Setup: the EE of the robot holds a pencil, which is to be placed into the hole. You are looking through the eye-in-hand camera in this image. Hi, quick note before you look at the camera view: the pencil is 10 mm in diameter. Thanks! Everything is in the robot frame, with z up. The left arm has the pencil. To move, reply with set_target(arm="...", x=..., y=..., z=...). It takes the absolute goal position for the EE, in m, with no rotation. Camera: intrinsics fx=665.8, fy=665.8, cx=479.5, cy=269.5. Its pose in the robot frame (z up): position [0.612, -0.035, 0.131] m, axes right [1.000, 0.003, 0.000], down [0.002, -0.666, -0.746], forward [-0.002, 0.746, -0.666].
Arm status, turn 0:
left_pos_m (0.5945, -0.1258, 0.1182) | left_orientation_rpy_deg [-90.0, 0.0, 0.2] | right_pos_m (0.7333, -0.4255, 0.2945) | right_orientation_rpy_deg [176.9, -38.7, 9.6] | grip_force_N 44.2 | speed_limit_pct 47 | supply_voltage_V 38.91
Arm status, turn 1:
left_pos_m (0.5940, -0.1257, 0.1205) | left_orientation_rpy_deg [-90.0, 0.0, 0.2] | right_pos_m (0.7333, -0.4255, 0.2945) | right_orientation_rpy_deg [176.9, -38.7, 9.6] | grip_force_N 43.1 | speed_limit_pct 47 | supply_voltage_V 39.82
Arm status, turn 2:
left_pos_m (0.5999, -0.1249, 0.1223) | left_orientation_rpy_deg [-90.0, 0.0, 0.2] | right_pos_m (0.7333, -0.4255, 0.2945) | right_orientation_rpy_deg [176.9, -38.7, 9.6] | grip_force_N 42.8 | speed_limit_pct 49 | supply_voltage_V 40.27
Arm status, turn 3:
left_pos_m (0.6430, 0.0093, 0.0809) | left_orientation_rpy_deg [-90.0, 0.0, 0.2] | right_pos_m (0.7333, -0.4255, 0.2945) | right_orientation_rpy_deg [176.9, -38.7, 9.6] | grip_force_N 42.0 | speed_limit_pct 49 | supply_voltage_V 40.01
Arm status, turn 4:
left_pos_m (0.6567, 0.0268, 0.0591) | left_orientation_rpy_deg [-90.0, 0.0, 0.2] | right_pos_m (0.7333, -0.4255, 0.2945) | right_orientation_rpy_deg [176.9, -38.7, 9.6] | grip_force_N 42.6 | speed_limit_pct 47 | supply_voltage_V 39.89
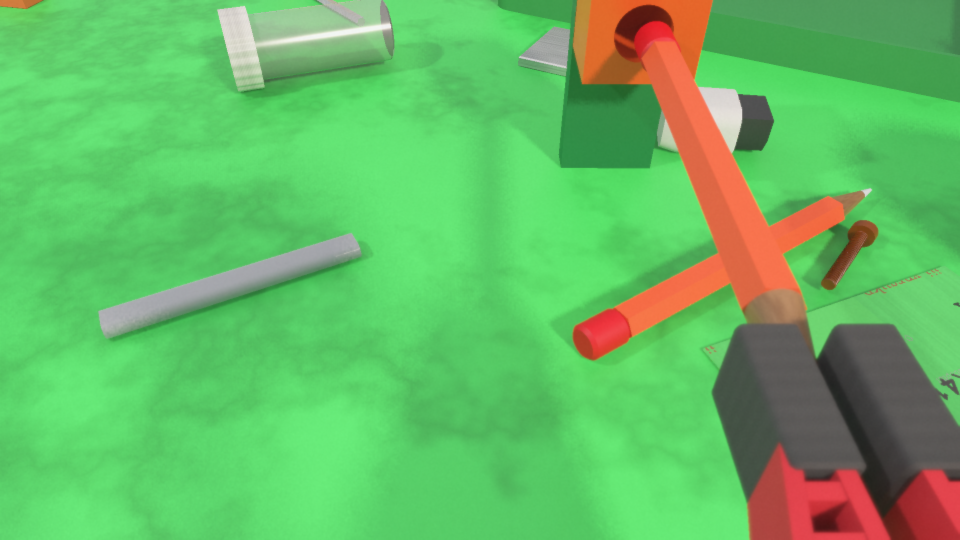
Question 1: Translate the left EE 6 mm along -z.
set_target(arm="left", x=0.6567, y=0.0268, z=0.0531)
